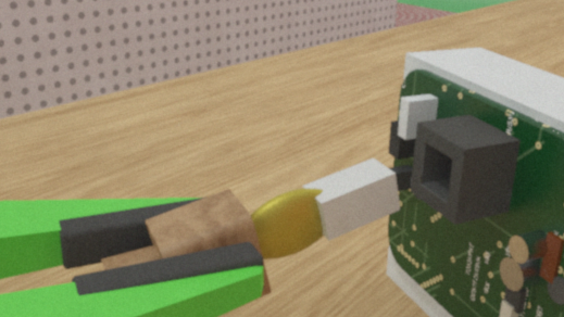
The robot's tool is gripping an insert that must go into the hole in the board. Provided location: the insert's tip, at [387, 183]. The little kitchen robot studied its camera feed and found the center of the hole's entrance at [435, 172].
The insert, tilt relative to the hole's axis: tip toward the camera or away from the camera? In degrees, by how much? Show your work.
If it were straight, the insert would be seen about 60° from end-on
It's seen about 67° from end-on
Its rear end leans 67 - 60 = 7° away from the camera, so its tip points toward the camera
Answer: Toward, 7°
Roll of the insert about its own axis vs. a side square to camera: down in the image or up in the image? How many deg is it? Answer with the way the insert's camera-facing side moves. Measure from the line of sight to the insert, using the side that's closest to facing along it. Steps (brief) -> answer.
Across its tip, its midline runs from [384, 166] to [389, 200]
Square to the camera, that would run from [379, 164] to [395, 201]
So it's rolled about 33° down in the image
Answer: Down, 33°
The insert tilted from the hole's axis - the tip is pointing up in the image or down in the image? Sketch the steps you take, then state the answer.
Tip at [387, 183]
30 mm back along its center line: [259, 236]
If it were straight, that would be at [255, 207]
The difference has a component of 29.1 px down in the image
At about 5.1 px/mm, that's 29.1 / 5.1 = 5.7 mm
Its rear end leans asin(5.7 / 30) = 11° that way, so its tip points up in the image
Answer: Up
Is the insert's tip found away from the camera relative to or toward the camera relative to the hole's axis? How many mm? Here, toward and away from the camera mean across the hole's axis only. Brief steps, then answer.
Tip at [387, 183], hole at [435, 172]
Gap along the axis ≈ 12.0 mm
Pushed straight in, it lands at [432, 174]
Its miss has a component of 3.5 px away from the camera
Scale that way ≈ 2.5 px/mm
Offset = 3.5 / 2.5 = 1.4 mm
Answer: Away, 1.4 mm
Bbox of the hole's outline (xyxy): [420, 142, 452, 202]
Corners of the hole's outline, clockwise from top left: [424, 142], [452, 159], [446, 202], [420, 183]
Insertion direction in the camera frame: [0.87, -0.13, 0.48]
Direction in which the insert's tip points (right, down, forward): [0.86, -0.33, 0.39]
